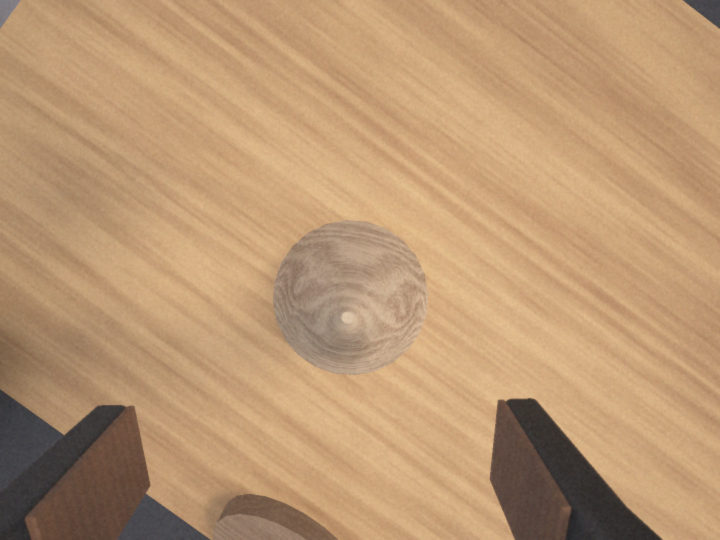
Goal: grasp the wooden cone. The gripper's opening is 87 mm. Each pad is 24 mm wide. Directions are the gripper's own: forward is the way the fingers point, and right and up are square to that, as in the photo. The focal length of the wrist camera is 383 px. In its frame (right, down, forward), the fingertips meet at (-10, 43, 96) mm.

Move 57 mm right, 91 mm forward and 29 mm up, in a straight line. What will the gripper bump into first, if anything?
The wooden cone

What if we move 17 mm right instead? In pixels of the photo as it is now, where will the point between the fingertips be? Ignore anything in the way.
(387, 441)

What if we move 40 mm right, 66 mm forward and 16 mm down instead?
(428, 361)
